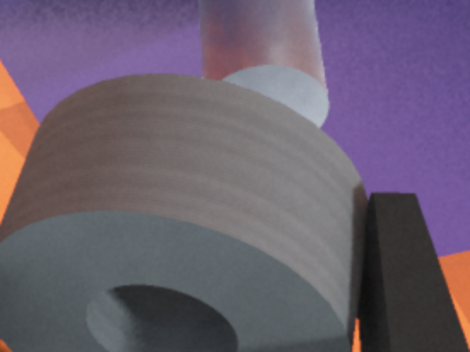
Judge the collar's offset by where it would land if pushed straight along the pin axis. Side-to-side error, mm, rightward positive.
-9 mm
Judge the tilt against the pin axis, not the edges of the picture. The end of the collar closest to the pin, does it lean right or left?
It leans right.
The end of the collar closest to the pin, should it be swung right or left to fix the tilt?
It should be swung left.
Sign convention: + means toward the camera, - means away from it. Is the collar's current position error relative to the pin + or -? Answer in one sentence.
The error is +.
